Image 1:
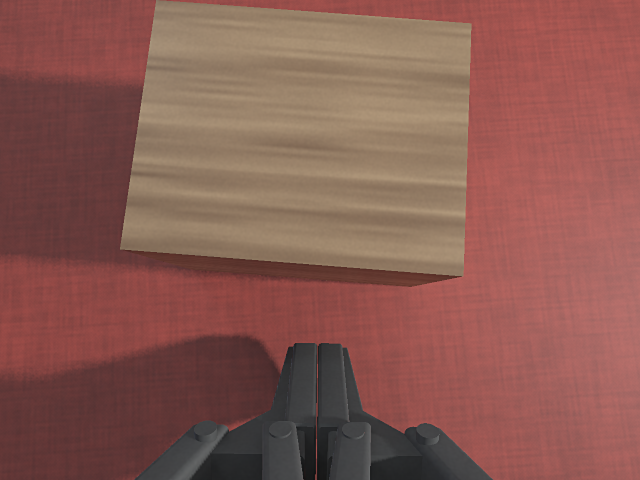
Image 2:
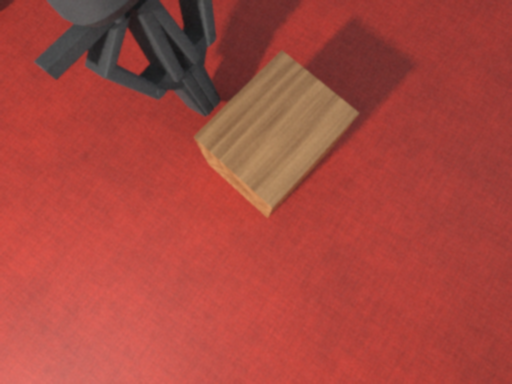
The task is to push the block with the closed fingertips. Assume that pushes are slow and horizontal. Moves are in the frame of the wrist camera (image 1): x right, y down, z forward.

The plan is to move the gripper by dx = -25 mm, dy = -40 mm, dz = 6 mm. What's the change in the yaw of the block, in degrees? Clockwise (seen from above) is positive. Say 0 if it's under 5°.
24
